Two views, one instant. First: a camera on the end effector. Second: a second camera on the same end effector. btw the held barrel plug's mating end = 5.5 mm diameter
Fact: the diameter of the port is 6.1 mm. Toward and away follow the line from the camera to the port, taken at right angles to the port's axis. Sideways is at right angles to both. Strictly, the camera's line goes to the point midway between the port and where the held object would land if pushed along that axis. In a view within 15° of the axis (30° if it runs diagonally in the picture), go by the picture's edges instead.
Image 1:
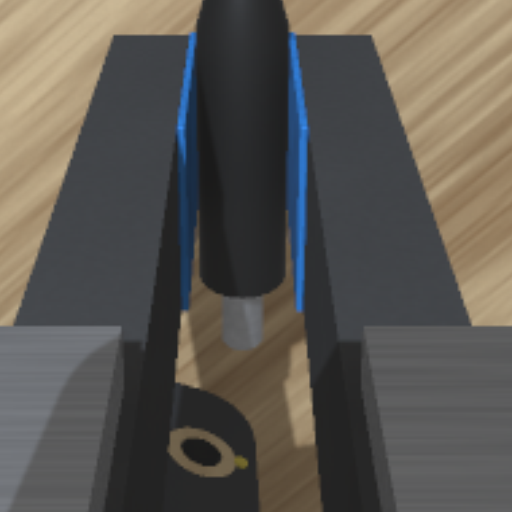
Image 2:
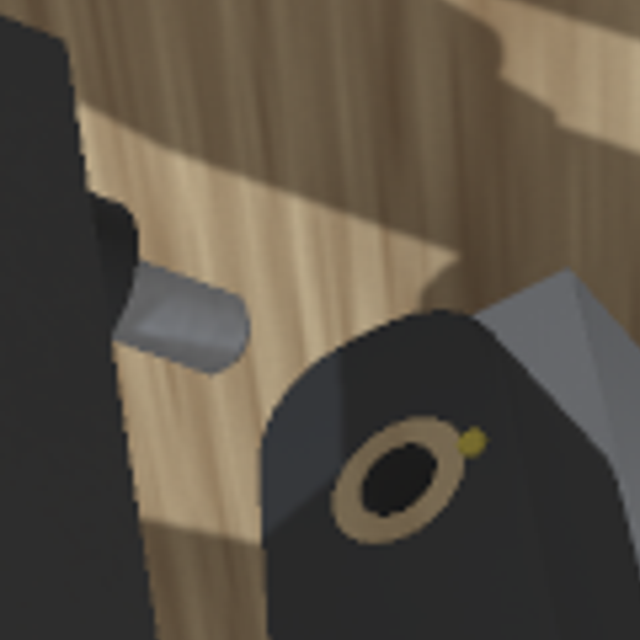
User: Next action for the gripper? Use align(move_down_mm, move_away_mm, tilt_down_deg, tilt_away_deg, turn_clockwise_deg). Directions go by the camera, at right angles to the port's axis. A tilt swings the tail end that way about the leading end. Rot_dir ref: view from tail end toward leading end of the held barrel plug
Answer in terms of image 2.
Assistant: align(-1.1, 1.3, -22, 0, 0)
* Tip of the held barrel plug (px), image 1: (242, 341)
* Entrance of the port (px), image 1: (201, 451)
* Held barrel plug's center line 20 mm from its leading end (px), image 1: (242, 212)
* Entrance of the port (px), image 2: (397, 479)
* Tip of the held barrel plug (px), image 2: (232, 338)
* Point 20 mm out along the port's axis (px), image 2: (222, 304)
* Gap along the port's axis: 18.4 mm
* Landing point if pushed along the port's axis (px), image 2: (395, 499)
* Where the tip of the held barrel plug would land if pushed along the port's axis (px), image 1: (198, 458)
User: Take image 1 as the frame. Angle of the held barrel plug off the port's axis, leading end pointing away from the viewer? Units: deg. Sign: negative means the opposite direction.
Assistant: 14
